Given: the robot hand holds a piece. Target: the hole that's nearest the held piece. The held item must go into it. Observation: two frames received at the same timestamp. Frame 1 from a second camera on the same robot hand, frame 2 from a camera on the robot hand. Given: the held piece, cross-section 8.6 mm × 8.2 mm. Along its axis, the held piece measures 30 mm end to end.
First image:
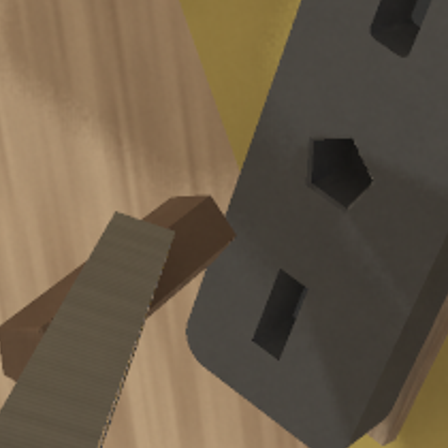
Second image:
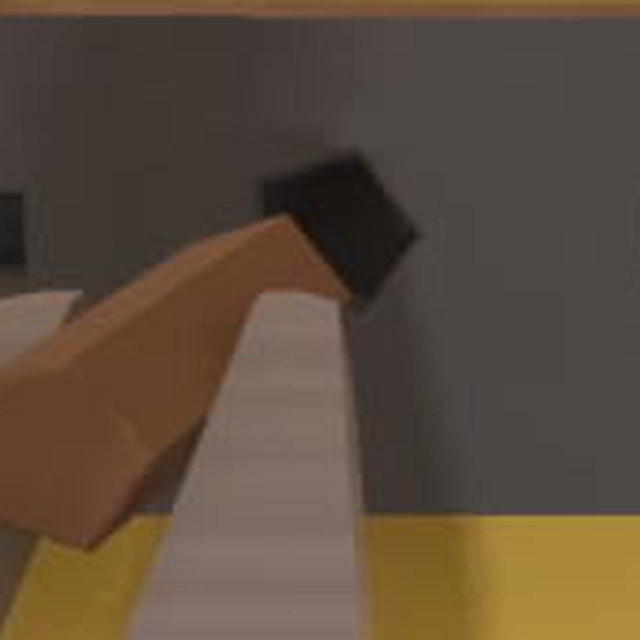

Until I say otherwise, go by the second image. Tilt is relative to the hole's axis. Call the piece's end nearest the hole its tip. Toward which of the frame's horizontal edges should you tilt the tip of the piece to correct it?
Toward the bottom edge
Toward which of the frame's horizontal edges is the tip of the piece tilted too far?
Toward the top edge
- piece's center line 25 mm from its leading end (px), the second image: (90, 425)
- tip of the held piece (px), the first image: (202, 224)
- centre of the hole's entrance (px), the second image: (330, 235)
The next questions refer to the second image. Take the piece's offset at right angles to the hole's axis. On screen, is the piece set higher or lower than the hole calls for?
lower
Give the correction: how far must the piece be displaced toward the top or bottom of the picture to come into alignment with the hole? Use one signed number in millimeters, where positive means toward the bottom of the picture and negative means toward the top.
-2 mm
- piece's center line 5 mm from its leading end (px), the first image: (177, 244)
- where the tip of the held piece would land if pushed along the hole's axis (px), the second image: (395, 259)
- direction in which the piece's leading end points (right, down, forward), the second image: [0.04, -0.27, 0.96]
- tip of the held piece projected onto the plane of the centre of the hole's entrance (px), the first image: (355, 153)
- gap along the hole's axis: 31 mm
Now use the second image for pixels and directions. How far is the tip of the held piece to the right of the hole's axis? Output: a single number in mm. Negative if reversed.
4
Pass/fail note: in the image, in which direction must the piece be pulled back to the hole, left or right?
Left
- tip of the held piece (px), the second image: (267, 293)
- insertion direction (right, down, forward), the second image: [-0.02, -0.11, 0.99]
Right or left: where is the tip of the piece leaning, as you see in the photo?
right
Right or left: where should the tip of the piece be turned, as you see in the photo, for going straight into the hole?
left
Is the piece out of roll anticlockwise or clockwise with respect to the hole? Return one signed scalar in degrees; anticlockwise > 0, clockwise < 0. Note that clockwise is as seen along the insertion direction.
0
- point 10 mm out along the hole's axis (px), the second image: (290, 243)
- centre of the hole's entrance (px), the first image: (337, 171)
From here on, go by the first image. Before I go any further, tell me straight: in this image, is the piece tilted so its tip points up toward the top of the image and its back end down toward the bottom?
Yes
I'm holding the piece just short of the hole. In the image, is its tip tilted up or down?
Up
